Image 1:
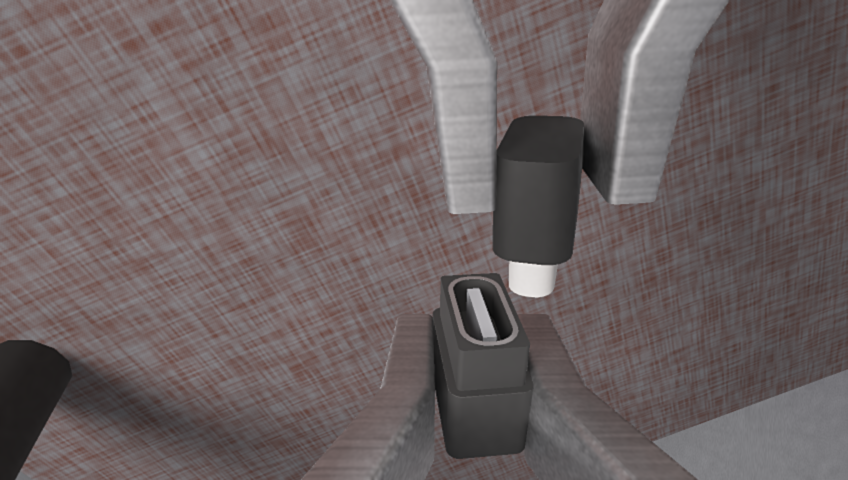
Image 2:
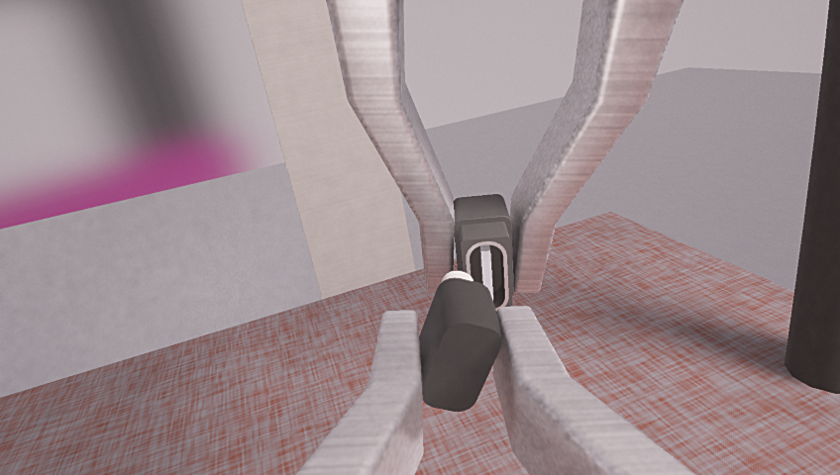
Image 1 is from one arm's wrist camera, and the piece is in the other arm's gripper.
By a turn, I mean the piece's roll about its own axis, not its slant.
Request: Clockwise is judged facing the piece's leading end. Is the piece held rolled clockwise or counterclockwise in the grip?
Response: counterclockwise

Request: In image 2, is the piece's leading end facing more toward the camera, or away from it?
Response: away
